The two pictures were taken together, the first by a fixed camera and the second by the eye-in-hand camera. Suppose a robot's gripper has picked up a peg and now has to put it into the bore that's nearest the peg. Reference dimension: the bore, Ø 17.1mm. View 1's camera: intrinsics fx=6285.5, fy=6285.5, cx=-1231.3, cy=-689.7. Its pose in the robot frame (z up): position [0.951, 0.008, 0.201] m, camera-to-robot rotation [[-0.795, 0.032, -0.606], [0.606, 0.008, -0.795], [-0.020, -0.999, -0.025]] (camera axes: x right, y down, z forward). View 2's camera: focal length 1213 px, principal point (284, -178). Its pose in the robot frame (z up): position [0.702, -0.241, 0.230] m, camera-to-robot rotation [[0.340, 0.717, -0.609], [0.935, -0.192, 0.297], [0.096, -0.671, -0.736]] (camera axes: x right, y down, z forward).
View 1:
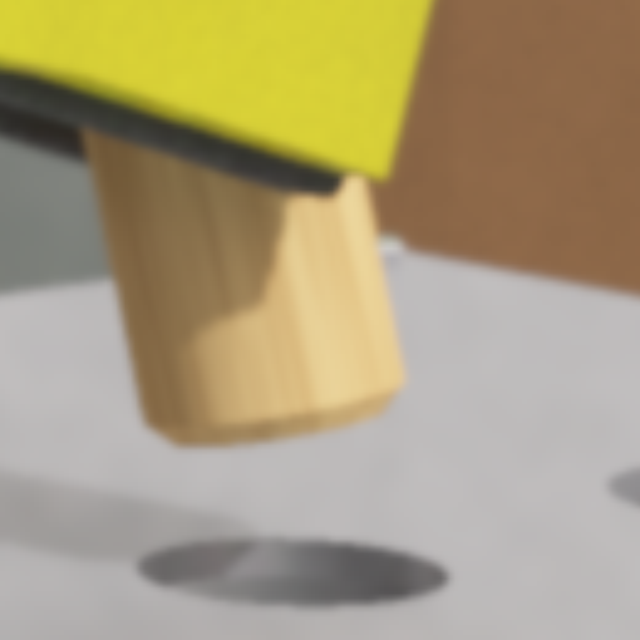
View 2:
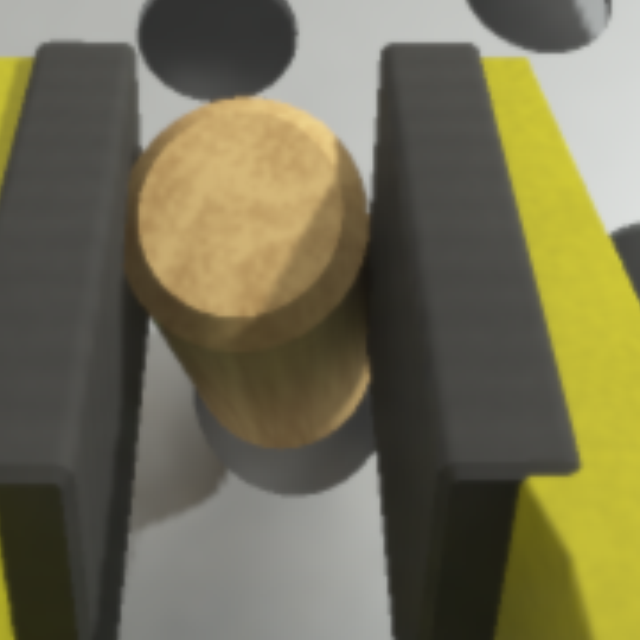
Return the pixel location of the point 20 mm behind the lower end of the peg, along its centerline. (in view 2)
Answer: (263, 287)
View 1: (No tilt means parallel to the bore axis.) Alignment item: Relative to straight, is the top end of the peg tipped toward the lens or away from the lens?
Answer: The top end is tipped 4.4° away from the lens.
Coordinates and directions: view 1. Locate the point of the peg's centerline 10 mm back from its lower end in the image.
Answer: (241, 250)
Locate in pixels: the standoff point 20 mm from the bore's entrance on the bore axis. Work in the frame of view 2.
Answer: (319, 298)
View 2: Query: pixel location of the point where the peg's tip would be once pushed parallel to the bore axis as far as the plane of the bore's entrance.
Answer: (274, 383)
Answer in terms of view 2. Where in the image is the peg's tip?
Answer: (283, 352)
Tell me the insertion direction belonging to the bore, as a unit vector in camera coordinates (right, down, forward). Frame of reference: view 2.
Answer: [-0.10, 0.67, 0.74]
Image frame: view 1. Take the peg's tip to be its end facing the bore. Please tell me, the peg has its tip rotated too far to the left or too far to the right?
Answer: Too far to the right.
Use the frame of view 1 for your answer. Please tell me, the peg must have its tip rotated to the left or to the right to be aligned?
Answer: To the left.
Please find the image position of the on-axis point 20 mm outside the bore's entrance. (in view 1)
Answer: (286, 214)
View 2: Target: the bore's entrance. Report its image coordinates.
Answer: (292, 386)
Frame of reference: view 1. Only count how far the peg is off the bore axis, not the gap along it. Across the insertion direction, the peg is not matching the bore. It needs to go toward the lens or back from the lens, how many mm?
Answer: Toward the lens, 1 mm.
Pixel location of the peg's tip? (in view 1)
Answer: (278, 427)
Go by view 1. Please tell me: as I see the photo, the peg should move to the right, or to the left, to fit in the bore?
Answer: To the right
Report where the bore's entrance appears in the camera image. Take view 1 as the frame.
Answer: (292, 571)
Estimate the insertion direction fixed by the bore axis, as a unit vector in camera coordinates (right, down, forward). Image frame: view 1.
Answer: [0.02, 1.00, 0.03]
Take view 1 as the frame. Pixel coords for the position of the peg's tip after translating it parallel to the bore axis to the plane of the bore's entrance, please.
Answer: (280, 565)
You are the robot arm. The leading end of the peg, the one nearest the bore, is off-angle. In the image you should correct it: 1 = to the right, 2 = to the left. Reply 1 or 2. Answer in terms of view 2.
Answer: 2
